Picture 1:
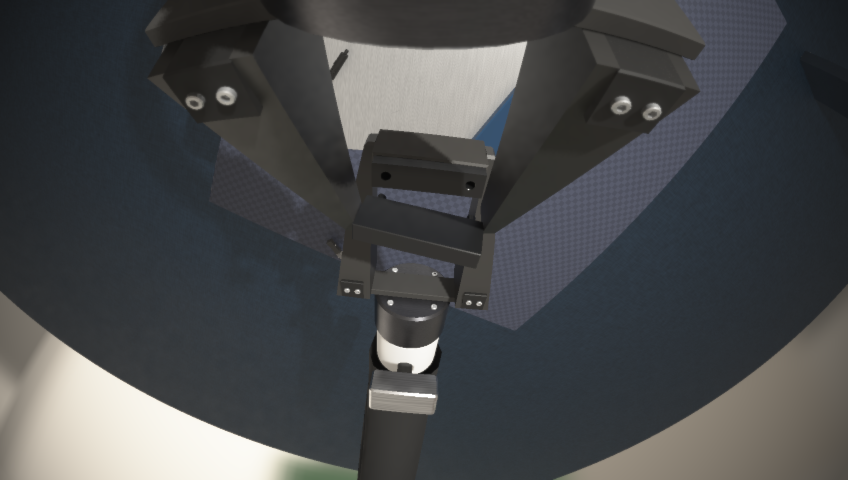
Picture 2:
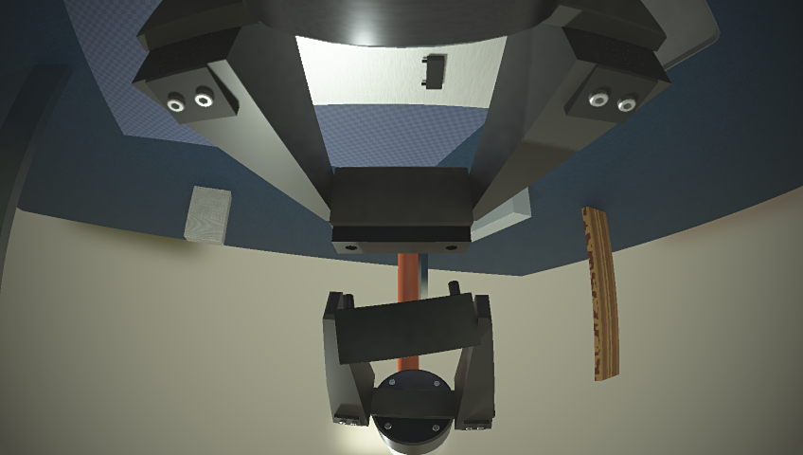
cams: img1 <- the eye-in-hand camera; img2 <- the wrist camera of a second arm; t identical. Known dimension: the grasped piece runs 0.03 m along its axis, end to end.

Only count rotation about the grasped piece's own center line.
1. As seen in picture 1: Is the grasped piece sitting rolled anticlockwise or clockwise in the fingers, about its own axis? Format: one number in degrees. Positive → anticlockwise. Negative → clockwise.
-7
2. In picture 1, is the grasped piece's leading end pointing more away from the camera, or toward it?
away
